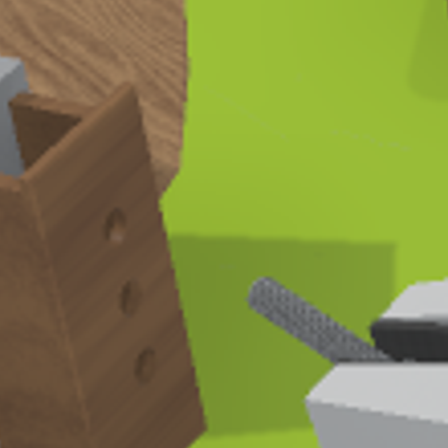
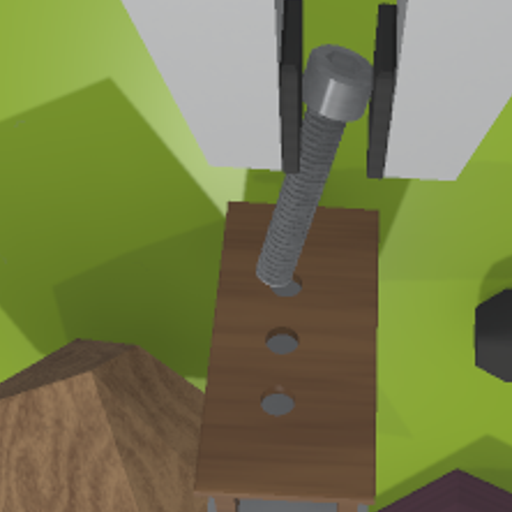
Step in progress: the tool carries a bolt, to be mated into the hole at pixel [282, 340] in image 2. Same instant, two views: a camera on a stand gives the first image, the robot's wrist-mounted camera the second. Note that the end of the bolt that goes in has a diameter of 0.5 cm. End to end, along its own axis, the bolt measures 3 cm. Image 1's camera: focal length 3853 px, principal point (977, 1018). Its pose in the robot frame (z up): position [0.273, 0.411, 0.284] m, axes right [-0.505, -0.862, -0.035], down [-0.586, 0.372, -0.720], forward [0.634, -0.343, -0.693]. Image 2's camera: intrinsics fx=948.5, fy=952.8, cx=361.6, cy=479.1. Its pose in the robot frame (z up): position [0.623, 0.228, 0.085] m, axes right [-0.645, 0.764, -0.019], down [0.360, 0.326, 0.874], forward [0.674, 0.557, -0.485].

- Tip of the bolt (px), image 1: (259, 291)
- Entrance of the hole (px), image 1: (130, 298)
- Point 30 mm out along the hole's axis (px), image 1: (322, 341)
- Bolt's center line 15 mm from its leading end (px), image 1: (340, 346)
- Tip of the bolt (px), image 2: (273, 275)
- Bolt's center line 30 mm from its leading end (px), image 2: (343, 65)
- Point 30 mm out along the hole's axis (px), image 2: (279, 195)
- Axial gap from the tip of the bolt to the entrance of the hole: 20.9 mm
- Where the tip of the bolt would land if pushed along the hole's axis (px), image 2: (275, 368)
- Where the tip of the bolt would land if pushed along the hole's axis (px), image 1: (126, 262)
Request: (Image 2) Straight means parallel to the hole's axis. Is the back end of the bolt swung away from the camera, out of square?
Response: Yes
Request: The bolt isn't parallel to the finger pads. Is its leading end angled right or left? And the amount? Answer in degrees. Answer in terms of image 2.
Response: Left, 15°
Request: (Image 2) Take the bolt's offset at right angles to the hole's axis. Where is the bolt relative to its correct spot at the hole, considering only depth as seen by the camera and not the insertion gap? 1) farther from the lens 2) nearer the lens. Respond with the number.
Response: 2
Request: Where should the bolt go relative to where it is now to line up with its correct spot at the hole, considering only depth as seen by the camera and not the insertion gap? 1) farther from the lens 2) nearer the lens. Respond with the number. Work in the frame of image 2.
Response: 1
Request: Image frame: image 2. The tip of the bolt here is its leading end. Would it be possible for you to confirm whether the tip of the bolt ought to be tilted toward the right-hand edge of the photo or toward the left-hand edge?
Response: It ought to be tilted toward the right-hand edge.
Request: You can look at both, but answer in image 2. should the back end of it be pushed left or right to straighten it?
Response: left
